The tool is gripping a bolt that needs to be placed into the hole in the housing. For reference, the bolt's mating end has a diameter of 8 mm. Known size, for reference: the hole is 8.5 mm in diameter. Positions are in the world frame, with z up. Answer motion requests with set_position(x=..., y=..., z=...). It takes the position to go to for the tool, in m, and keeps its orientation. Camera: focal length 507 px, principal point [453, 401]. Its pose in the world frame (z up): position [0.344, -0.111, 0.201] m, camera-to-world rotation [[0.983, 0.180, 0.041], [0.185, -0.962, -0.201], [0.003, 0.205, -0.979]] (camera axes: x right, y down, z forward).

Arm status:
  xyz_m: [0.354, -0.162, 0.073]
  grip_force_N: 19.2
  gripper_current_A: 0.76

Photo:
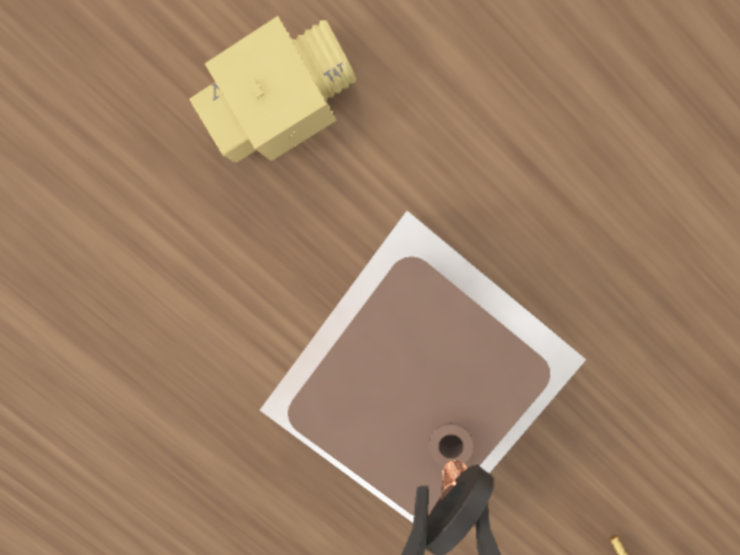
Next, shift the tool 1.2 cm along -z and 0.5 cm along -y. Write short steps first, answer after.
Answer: Now at [0.354, -0.162, 0.073]
Move by [0.000, -0.005, -0.012]
x: 0.354 + 0.000 = 0.354
y: -0.162 - 0.005 = -0.167
z: 0.073 - 0.012 = 0.061
=> set_position(x=0.354, y=-0.167, z=0.061)
